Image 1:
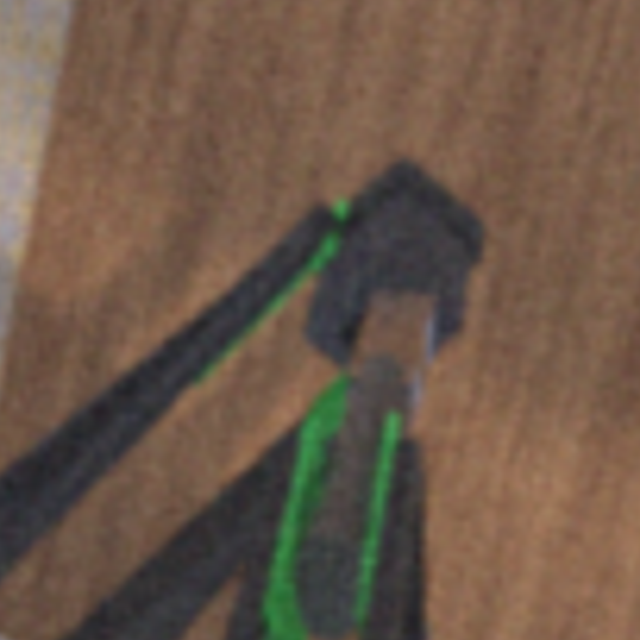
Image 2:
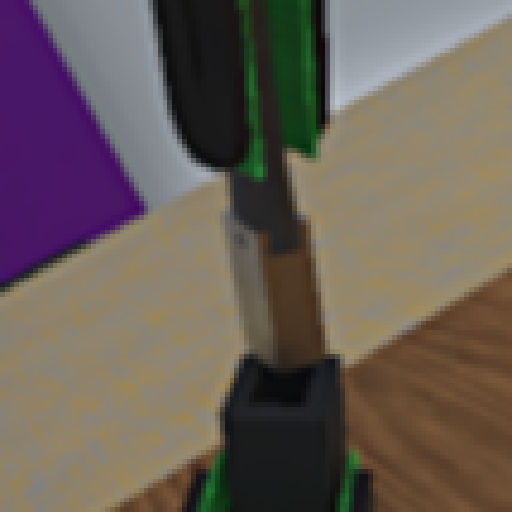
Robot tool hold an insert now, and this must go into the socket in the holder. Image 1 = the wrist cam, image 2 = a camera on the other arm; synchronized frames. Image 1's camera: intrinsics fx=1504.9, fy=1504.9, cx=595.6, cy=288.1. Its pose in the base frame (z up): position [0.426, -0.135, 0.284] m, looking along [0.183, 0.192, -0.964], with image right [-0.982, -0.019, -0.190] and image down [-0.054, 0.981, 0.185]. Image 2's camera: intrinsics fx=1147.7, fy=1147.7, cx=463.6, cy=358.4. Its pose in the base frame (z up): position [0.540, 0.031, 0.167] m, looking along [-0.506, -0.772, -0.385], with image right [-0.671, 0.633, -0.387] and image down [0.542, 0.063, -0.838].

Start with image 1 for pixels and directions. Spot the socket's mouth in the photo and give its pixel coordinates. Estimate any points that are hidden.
[382, 330]
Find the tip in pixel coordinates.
[402, 325]
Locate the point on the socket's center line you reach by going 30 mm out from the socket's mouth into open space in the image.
[352, 490]
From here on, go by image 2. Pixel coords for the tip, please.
[287, 352]
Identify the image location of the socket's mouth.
[282, 384]
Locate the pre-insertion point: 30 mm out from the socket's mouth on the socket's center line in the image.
[260, 159]
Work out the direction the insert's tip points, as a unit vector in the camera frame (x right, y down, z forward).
[0.06, 0.85, 0.52]
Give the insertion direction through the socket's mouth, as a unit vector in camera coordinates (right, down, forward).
[0.00, 0.86, 0.52]
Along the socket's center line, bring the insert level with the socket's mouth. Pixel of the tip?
[288, 369]
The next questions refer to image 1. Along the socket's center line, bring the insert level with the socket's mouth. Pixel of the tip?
[404, 313]
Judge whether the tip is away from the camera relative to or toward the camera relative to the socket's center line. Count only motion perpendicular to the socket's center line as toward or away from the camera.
toward
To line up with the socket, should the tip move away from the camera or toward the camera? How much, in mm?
away, 3 mm
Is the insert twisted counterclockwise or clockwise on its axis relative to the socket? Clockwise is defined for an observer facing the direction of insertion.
counterclockwise
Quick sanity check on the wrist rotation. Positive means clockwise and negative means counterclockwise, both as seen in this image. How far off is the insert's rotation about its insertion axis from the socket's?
-38°
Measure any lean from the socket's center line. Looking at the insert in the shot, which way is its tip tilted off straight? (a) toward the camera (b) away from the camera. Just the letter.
b
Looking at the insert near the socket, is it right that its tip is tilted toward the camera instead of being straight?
No
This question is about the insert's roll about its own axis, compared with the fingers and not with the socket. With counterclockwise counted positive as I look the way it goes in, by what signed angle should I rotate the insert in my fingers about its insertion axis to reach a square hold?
9°
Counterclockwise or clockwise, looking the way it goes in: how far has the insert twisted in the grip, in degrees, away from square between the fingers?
clockwise, 9 degrees
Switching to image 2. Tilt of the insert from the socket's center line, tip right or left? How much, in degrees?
right, 4 degrees
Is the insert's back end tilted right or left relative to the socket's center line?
left
